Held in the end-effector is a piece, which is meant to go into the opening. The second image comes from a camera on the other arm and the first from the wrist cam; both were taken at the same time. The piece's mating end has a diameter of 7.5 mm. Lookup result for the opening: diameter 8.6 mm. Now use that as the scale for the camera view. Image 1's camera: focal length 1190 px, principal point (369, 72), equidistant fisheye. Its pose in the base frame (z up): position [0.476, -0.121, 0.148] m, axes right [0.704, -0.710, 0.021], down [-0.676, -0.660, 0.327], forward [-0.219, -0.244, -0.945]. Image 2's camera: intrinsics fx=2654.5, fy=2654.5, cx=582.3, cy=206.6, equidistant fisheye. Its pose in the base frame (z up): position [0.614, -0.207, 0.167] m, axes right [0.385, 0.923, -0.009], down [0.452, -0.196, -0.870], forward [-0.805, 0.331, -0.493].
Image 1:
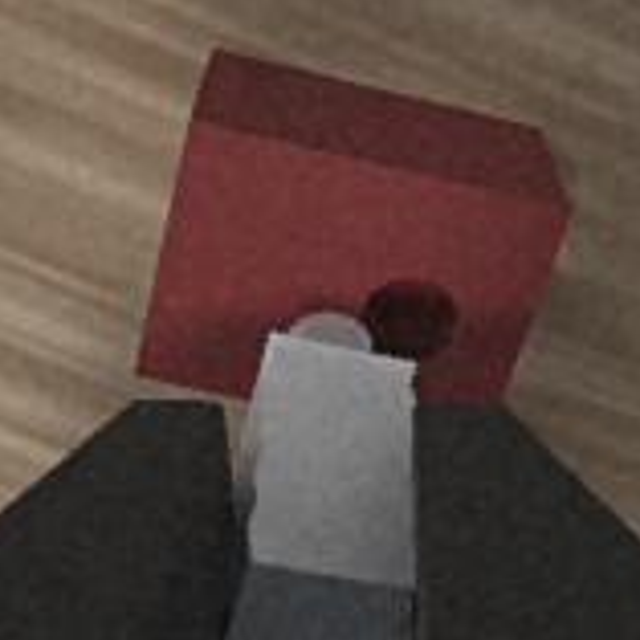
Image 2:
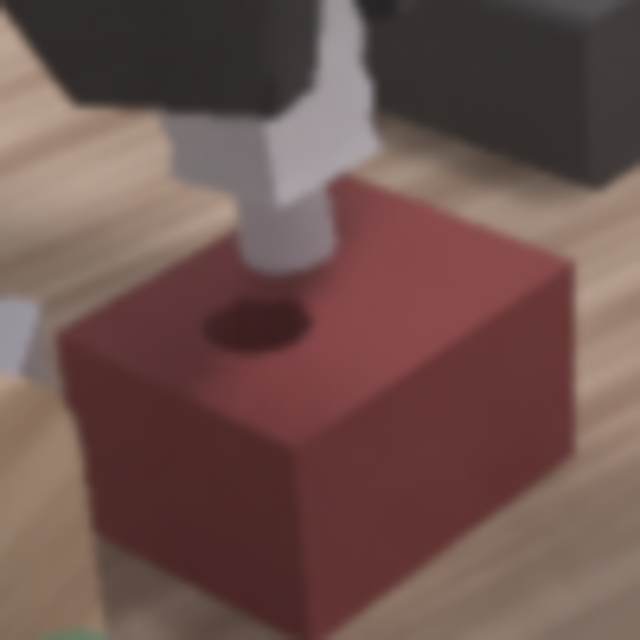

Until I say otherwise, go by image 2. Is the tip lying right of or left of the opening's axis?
right
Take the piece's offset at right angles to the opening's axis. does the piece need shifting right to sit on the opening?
no
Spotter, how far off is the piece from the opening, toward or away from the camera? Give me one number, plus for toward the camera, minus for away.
-6.5 mm
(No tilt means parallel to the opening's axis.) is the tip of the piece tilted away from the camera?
no
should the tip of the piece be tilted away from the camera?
yes
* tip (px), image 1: (328, 344)
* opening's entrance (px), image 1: (408, 321)
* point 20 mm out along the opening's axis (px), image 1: (422, 457)
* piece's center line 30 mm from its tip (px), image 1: (314, 615)
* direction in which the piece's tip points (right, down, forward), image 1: [0.01, -0.44, 0.90]
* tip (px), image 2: (289, 251)
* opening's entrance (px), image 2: (258, 324)
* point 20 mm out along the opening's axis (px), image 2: (239, 98)
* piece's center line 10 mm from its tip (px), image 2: (270, 138)
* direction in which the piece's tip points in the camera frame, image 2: [0.11, 0.90, 0.43]
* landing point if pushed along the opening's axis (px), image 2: (291, 278)
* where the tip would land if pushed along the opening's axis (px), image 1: (328, 329)
